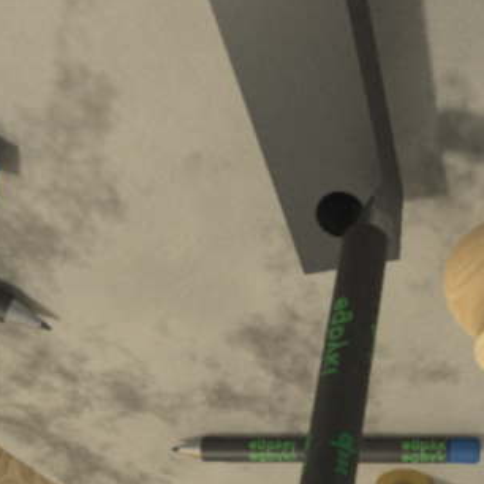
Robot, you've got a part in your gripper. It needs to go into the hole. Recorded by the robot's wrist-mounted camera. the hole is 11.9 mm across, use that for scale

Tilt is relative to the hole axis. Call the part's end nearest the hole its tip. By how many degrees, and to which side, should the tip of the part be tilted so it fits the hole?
2° to the left
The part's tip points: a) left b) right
b
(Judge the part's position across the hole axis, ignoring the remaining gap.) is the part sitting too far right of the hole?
yes
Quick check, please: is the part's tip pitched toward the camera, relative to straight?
Yes
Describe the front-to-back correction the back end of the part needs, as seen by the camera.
Leaning toward the camera
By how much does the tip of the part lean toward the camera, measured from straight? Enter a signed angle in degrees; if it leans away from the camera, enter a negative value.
9°
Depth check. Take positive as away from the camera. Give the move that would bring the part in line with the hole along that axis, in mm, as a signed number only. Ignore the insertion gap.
+6.8
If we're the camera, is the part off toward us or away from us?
toward us
